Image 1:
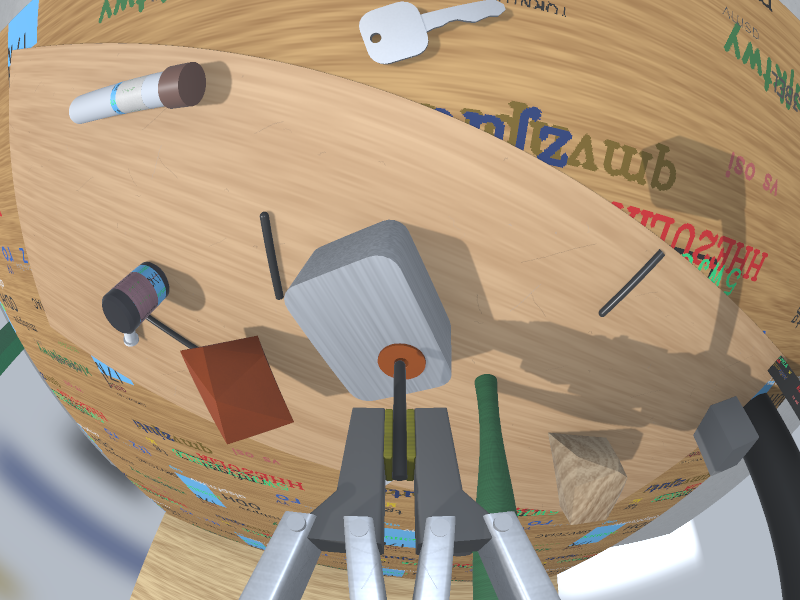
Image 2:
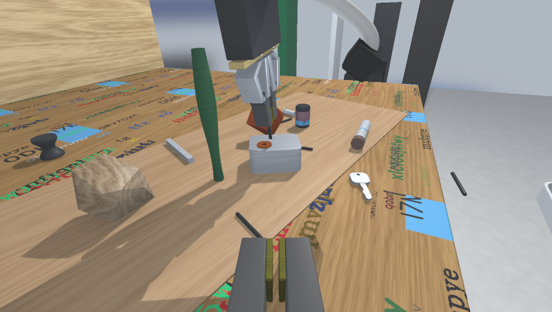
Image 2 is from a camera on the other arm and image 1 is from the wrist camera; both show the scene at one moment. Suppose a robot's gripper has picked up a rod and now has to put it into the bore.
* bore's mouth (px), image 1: x=401, y=363
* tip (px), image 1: x=399, y=362
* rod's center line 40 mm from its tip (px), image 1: x=399, y=463
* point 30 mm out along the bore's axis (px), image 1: x=392, y=425
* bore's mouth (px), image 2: x=264, y=144
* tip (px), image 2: x=270, y=139
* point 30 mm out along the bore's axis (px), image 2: x=263, y=122
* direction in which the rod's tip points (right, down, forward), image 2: [0.11, 0.82, 0.56]
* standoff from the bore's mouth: 8 mm
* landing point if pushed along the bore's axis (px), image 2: x=270, y=145
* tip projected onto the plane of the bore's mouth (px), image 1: x=402, y=346
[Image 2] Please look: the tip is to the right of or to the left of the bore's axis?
right
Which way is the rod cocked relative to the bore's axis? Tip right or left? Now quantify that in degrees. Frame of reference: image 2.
right, 5°
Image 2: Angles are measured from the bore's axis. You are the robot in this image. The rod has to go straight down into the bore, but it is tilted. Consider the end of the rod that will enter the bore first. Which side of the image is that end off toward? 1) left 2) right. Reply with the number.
2
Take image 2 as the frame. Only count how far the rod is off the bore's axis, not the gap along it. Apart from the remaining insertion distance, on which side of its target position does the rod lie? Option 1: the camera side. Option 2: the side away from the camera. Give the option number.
1
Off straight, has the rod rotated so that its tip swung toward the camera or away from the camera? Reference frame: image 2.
Away from the camera
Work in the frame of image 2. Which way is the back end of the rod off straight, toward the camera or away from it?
Toward the camera, by 4°.
